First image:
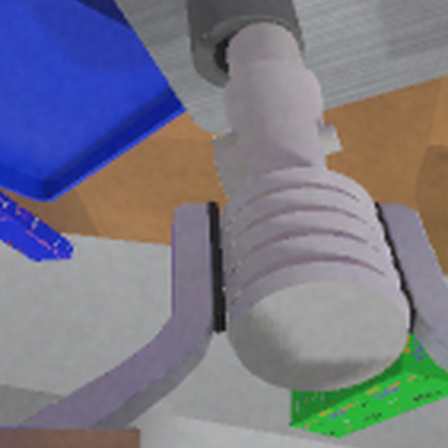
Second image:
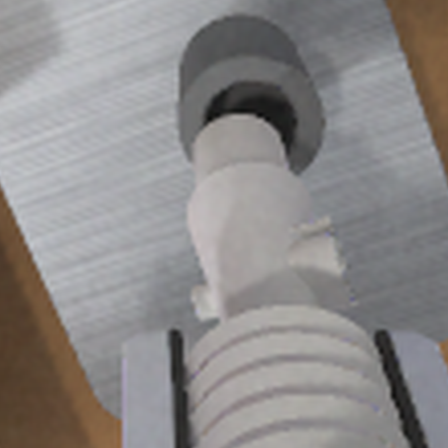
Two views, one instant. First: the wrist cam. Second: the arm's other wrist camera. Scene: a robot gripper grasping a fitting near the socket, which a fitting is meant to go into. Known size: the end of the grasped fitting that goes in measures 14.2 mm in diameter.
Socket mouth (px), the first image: (248, 55)
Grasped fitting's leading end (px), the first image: (262, 50)
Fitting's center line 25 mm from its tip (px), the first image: (279, 136)
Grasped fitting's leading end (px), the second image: (237, 149)
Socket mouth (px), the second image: (251, 125)
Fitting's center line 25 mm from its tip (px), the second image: (259, 262)
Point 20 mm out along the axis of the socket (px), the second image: (261, 177)
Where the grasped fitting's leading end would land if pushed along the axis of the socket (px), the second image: (236, 145)
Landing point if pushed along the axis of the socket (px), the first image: (260, 44)

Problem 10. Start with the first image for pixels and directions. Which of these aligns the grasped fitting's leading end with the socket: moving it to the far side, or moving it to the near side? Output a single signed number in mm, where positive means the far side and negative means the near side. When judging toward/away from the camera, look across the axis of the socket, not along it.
2.9

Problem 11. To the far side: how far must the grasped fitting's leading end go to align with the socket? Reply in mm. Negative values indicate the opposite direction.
2.9

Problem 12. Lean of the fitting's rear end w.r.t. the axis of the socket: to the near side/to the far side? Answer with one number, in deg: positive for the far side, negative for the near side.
-14

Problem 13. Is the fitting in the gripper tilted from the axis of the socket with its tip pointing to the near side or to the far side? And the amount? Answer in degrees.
Far side, 14°

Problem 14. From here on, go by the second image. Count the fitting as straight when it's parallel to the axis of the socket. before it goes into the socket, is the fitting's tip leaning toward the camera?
yes

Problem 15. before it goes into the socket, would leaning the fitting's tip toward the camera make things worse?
yes
